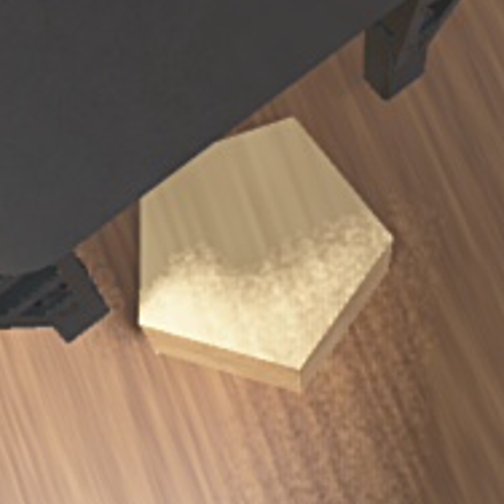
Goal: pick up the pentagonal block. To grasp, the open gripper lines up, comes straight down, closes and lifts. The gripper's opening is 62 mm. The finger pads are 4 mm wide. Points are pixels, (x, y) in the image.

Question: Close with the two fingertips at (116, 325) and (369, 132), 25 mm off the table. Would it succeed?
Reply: No.
